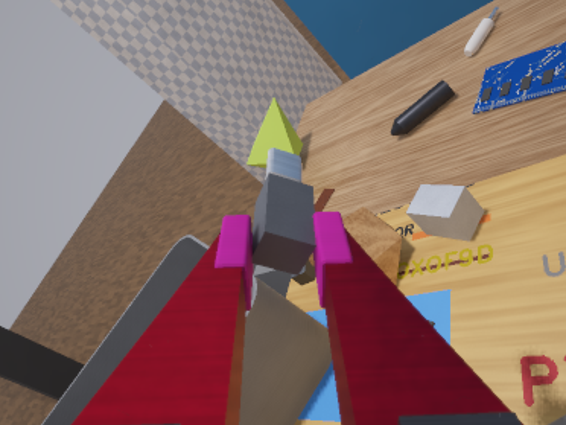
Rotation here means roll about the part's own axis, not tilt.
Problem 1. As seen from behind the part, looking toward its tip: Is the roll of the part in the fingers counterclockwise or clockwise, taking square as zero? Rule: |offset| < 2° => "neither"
Clockwise
